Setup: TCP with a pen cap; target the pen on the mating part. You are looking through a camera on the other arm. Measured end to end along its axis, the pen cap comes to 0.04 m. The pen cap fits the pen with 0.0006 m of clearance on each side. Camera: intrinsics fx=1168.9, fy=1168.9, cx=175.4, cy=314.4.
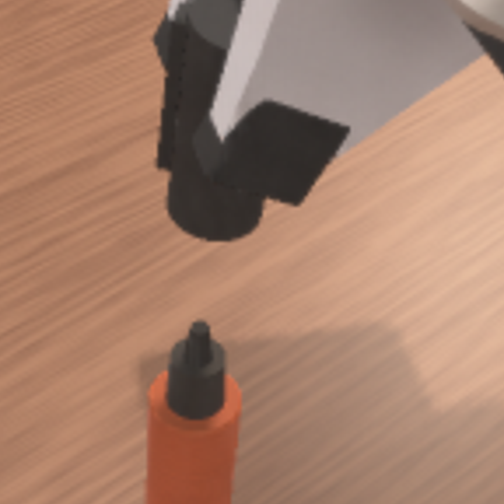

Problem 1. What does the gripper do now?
Swing the pen cap's rear end 4° to the left and 5° further from the camera, pivoting on its leading end. Shift the pen cap 1.0 mm to the left and 2.0 mm nearer to the camera. Then slide it straight on.
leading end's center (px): (214,207)
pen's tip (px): (200,327)
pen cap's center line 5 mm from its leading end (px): (217,187)
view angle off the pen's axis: 44°
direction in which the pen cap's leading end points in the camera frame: [-0.09, 0.64, 0.76]
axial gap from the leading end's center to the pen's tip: 28.5 mm
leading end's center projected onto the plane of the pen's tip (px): (205,320)
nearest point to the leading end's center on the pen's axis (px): (207,214)
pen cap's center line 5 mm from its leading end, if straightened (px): (215,185)
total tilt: 6°
